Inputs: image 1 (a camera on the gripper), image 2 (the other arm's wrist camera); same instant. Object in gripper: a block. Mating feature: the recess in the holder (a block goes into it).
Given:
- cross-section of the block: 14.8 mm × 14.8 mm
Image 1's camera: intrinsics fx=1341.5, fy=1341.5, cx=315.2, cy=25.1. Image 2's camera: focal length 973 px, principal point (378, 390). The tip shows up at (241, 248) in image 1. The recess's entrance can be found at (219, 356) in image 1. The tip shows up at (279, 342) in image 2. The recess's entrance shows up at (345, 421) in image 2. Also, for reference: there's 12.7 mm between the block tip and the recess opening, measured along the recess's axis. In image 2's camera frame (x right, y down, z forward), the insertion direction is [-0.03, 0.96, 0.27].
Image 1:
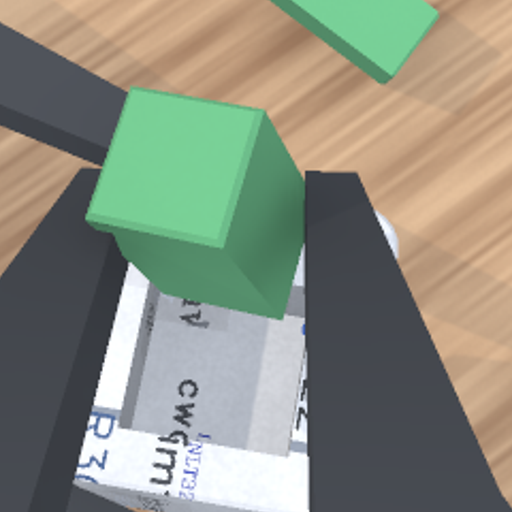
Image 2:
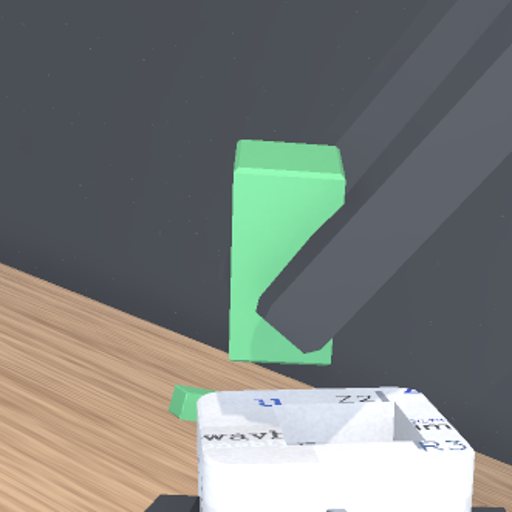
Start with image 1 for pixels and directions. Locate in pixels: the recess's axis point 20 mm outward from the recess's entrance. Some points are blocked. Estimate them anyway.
(217, 319)

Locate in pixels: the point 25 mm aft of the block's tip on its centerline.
(183, 175)

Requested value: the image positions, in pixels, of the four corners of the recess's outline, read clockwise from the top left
(153, 260), (315, 288), (288, 457), (117, 427)

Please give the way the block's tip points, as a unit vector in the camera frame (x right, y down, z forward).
[0.19, 0.45, 0.88]

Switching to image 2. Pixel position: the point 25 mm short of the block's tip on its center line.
(288, 183)

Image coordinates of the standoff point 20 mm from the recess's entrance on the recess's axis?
(348, 296)

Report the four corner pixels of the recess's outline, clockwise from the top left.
(271, 404), (394, 401), (426, 440), (287, 445)

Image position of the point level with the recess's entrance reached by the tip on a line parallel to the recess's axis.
(279, 422)

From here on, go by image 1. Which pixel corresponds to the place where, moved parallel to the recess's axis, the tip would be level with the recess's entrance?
(240, 276)

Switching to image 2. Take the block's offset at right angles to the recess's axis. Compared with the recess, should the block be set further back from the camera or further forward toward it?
Further back

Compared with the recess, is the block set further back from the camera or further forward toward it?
Further forward

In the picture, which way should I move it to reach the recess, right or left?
right

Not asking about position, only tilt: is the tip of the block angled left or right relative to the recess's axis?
Left

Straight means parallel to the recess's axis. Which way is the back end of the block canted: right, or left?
It's canted right.

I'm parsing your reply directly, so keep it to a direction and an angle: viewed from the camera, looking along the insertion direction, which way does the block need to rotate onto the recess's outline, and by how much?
counterclockwise 6°

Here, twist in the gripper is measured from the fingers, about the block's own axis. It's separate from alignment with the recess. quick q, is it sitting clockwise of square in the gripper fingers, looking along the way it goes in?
yes

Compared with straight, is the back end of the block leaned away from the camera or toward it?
Toward the camera

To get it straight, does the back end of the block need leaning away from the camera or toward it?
Away from the camera
